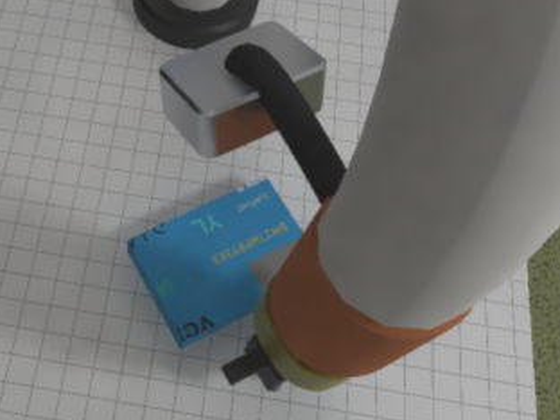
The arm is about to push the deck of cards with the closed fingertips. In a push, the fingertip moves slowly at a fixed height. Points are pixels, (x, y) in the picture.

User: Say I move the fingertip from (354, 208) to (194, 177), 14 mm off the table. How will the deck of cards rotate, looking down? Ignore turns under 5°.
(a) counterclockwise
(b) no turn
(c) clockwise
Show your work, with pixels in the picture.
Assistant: In the picture, it goes mostly left.
The center of mass is at (224, 259).
The push's line passes above the center of mass.
Pushing left, above the center of mass, turns it counterclockwise.
Answer: a
